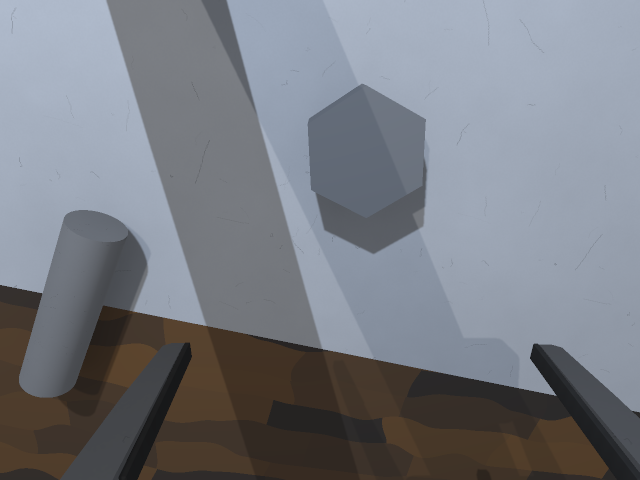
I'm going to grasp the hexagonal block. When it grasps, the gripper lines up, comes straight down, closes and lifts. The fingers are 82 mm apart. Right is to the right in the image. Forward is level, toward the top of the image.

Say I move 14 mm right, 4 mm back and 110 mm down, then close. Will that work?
No

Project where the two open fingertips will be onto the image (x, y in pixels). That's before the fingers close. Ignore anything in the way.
[284, 214] and [452, 215]

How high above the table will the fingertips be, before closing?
14 mm

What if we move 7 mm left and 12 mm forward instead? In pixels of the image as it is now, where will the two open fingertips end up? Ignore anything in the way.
[155, 305] and [512, 306]

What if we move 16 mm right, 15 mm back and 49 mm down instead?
[277, 298] and [503, 299]

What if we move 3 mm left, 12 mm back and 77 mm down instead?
[240, 259] and [434, 259]

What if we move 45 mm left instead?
[5, 349] and [344, 350]

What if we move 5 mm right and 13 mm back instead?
[215, 392] and [539, 393]

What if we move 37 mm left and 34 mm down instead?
[104, 282] and [363, 283]

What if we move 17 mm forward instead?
[182, 286] and [545, 287]

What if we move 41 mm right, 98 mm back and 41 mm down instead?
[344, 479] and [538, 479]
